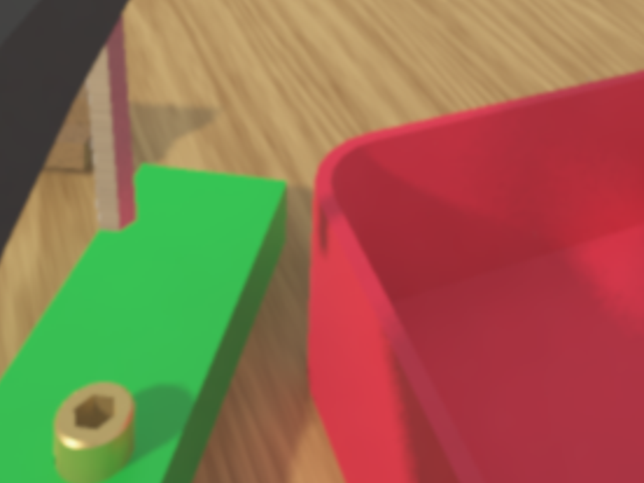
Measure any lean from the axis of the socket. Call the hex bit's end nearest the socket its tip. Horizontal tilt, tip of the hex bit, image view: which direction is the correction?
Left
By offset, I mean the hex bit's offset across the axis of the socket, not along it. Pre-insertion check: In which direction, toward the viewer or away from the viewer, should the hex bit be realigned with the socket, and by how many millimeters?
Away from the viewer, 1.7 mm
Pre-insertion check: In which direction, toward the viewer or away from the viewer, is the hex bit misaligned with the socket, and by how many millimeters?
Toward the viewer, 1.7 mm
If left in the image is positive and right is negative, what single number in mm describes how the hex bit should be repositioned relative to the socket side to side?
+3.1 mm
